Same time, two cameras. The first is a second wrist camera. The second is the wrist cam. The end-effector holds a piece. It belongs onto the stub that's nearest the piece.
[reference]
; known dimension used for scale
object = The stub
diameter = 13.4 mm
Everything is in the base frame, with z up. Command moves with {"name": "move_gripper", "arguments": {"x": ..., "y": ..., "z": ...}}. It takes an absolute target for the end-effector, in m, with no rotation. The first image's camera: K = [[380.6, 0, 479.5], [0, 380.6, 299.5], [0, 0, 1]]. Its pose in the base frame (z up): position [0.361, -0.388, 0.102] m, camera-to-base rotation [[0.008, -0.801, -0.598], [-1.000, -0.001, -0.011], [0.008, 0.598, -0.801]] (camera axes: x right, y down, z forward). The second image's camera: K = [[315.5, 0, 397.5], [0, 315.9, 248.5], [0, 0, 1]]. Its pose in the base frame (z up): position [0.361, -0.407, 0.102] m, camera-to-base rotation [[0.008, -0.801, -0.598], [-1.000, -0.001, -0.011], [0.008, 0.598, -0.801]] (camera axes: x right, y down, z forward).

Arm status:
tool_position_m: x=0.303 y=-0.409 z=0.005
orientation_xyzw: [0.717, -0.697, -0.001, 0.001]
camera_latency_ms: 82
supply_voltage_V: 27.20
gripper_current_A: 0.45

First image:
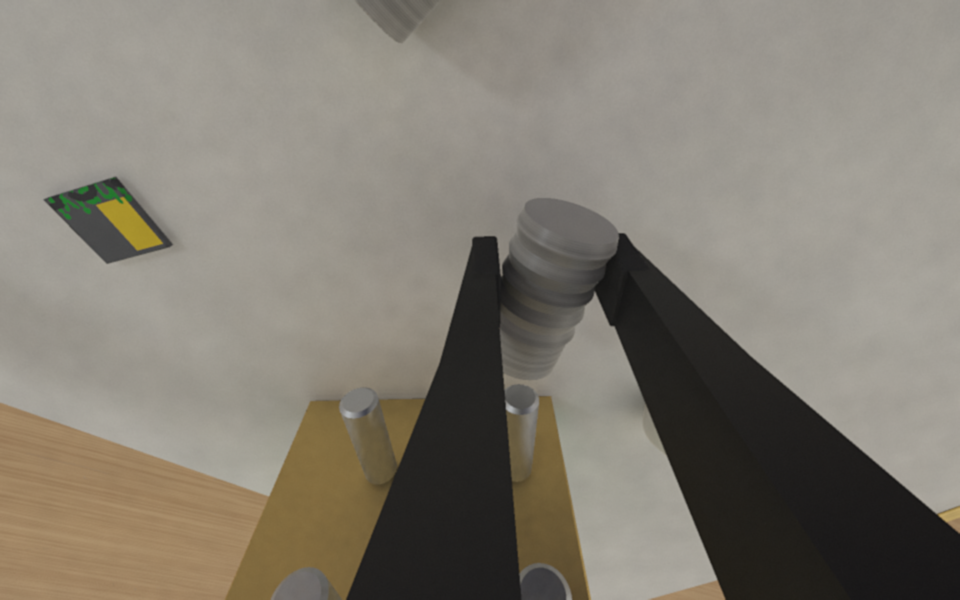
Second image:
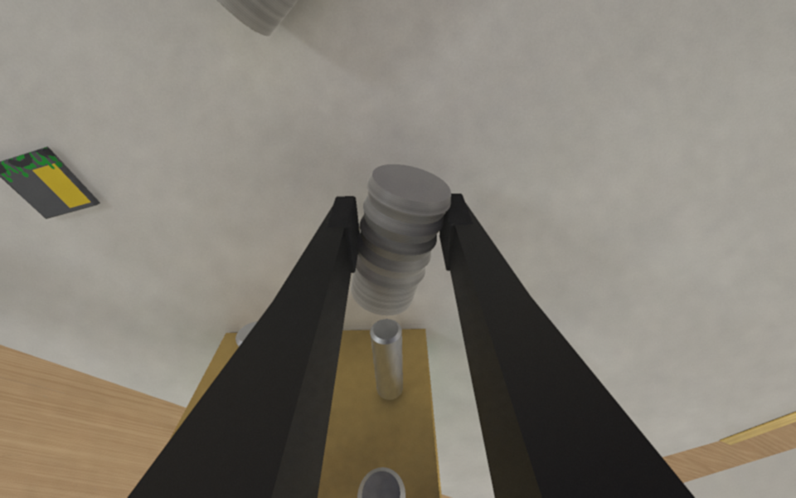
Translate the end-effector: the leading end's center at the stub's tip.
{"name": "move_gripper", "arguments": {"x": 0.285, "y": -0.410, "z": 0.009}}
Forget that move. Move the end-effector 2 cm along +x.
{"name": "move_gripper", "arguments": {"x": 0.323, "y": -0.409, "z": 0.005}}
